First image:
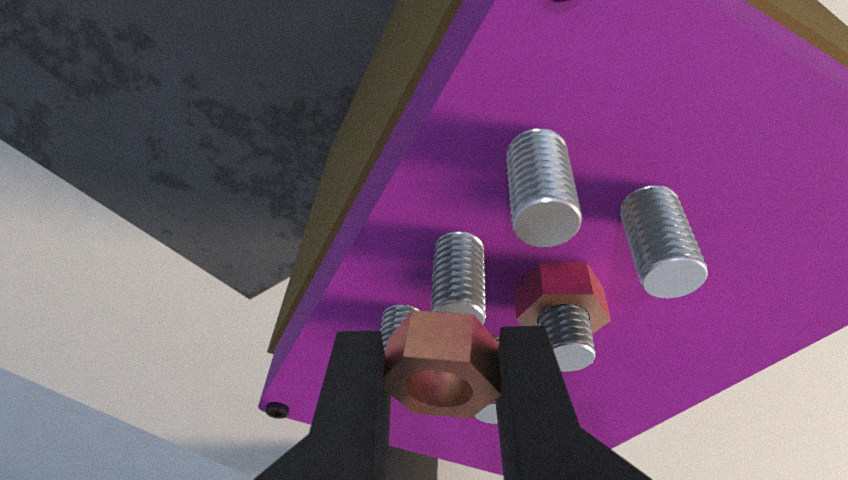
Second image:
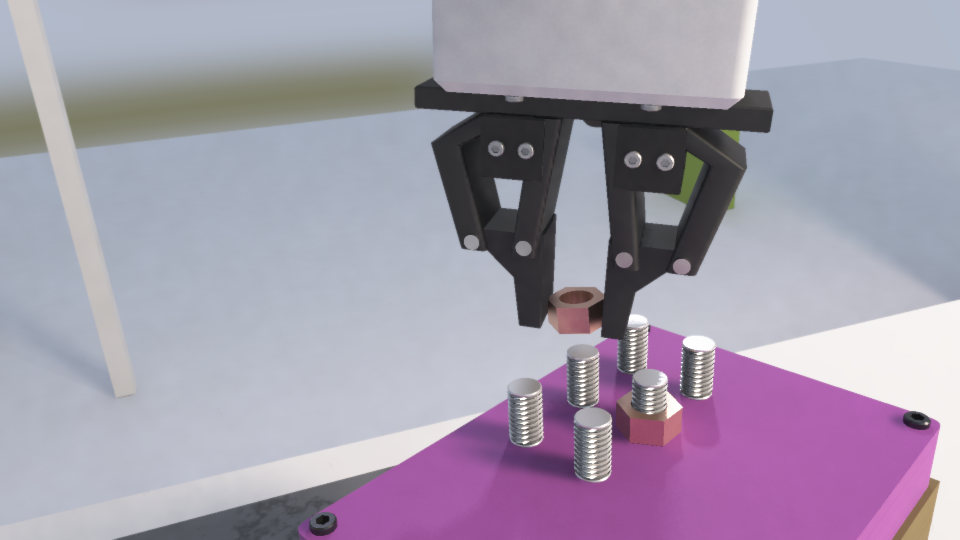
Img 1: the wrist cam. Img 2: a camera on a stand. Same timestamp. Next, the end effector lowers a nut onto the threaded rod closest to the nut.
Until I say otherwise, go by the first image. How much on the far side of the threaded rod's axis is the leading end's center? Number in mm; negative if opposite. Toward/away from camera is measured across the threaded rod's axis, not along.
-3.9

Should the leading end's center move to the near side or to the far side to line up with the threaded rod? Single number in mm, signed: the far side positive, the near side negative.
+3.9

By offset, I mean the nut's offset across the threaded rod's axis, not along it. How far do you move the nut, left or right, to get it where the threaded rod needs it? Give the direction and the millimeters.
2.0 mm right

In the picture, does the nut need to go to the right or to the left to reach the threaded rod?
It needs to go to the right.
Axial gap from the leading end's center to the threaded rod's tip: 7.4 mm
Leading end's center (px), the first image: (444, 342)
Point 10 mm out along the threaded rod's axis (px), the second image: (582, 321)
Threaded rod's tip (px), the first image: (457, 319)
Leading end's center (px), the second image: (578, 322)
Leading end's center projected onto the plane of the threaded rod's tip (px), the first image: (446, 305)
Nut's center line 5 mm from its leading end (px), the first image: (441, 369)

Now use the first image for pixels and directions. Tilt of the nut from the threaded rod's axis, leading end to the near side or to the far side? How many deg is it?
Far side, 1 degree
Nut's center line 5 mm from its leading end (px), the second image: (577, 307)
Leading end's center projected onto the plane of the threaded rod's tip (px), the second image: (578, 344)
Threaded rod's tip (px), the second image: (582, 351)
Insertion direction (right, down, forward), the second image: [0.05, 0.92, 0.38]

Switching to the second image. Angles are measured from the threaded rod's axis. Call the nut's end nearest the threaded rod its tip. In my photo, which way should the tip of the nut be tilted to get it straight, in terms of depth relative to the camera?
Away from the camera

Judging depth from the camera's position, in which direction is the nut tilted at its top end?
Away from the camera's position
